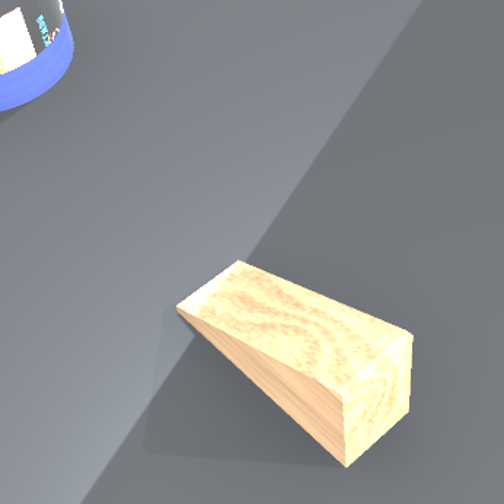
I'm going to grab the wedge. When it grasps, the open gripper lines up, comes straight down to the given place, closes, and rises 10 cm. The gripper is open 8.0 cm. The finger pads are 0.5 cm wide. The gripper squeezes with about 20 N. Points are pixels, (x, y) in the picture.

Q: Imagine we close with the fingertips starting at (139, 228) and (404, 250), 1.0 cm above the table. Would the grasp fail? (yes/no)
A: yes
